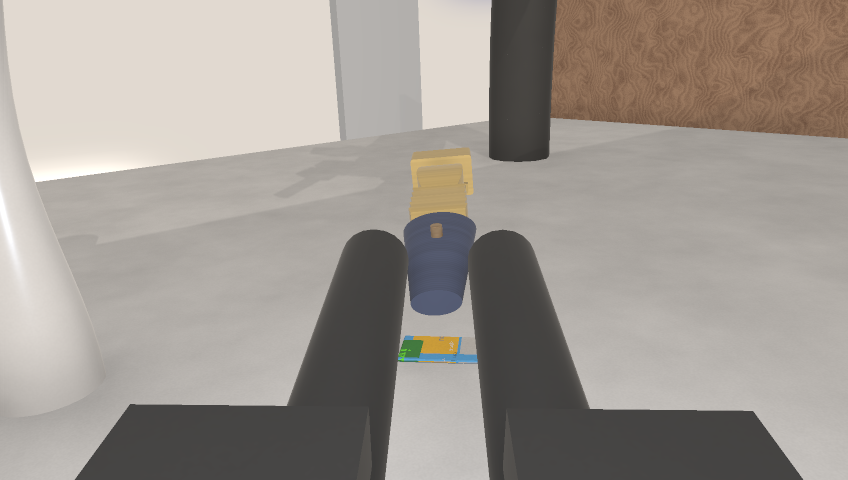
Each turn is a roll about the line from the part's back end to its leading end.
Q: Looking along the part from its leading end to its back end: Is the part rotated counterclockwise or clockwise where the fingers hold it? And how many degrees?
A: 5° clockwise
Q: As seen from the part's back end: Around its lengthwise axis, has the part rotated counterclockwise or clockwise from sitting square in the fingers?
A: counterclockwise
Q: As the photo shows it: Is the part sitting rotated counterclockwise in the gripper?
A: yes
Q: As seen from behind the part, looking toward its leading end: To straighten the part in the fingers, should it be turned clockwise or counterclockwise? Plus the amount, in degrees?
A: 5° clockwise
